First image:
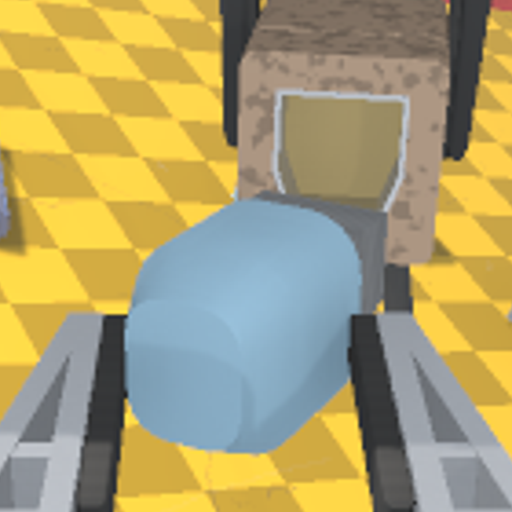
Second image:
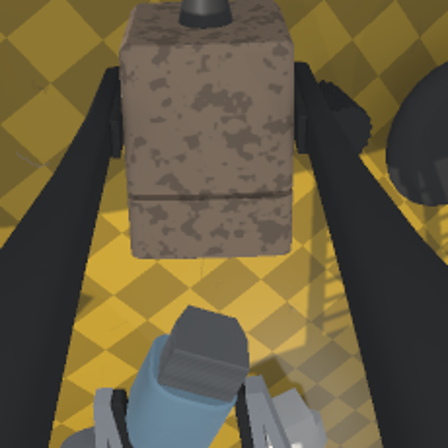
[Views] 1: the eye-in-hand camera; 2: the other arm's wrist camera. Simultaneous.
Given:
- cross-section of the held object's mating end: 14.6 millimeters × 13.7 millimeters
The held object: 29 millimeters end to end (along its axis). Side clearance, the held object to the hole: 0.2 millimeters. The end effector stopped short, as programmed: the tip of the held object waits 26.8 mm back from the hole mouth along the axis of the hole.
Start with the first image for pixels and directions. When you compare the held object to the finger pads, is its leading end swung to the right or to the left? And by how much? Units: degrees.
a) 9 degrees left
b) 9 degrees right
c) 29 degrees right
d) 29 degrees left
c
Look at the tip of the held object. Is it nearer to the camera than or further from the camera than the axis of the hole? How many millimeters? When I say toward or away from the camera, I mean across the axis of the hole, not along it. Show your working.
The first image: leading end at (323, 268), hole at (338, 161)
The second image: leading end at (213, 334), hole at (210, 217)
Let g be the gap along the axis, d the offset away from the first image's camera, and s the offset to the right in the first image
s ≈ 0.3 mm
In the first image it looks 10.8 mm out along the axis: 0.32 g + 0.95 d = 10.8
In the second image it looks 21.9 mm out along the axis: 0.86 g - 0.5 d - 0.05 s = 21.9
Solving: g = 26.8 mm, d = 2.3 mm
Answer: further, 2.3 mm
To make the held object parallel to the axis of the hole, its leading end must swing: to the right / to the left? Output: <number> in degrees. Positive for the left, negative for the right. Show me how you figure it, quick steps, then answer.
Leading end at (323, 268)
20 mm back along its center line: (230, 339)
If it were straight, that would be at (309, 352)
The difference has a component of 80.5 px to the left
At about 10.92 px/mm, that's 80.5 / 10.92 = 7.4 mm
Its rear end leans asin(7.4 / 20) = 22° that way, so its leading end points to the right
Answer: 22
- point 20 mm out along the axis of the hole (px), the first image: (328, 222)
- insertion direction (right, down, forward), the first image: [0.12, -0.50, 0.86]
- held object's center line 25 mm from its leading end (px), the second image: (166, 422)
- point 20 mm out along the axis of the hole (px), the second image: (212, 313)
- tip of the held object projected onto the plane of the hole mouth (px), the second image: (210, 209)
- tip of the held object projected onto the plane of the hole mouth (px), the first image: (337, 181)
